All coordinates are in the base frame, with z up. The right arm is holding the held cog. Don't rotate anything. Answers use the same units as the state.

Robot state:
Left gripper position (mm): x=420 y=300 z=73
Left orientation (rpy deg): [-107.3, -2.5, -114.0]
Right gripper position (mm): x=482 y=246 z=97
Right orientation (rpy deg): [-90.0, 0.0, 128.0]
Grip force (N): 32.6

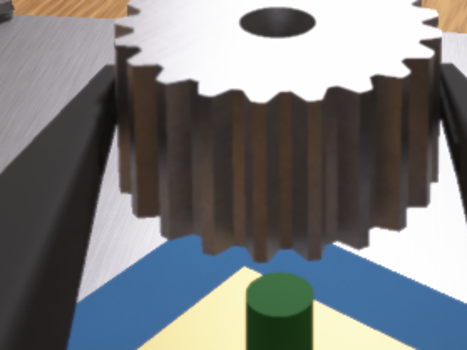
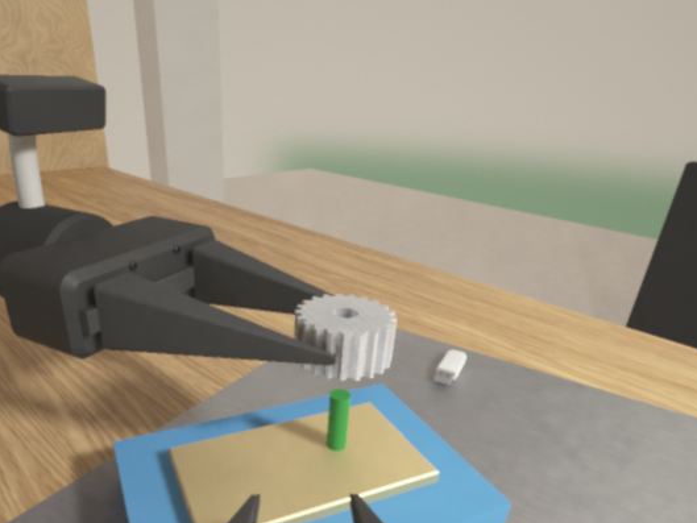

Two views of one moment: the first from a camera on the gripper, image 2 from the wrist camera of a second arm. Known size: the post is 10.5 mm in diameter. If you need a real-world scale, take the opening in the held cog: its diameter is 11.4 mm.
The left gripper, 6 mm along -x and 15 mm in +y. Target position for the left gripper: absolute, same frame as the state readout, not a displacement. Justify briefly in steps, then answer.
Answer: Now at x=420 y=300 z=73
Move by x=-6 y=15 z=0
x: 420 - 6 = 414
y: 300 + 15 = 315
z: 73 + 0 = 73
So: x=414 y=315 z=73
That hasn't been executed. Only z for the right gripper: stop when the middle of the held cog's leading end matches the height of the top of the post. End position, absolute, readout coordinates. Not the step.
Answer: x=482 y=246 z=75
